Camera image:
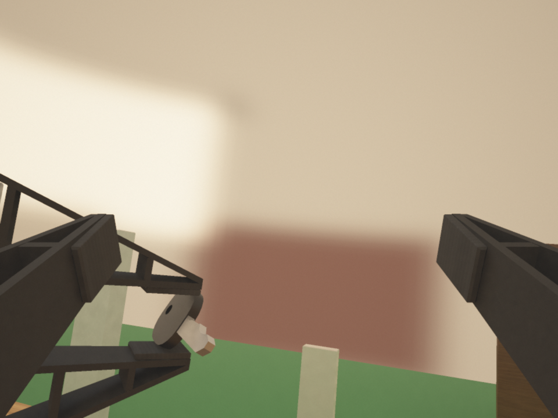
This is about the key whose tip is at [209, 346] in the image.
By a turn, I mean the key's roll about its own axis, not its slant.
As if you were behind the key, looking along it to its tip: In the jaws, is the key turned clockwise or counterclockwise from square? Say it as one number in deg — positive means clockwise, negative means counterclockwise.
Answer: -28
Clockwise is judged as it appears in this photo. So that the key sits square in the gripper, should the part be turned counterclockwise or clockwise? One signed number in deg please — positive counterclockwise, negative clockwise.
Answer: +28
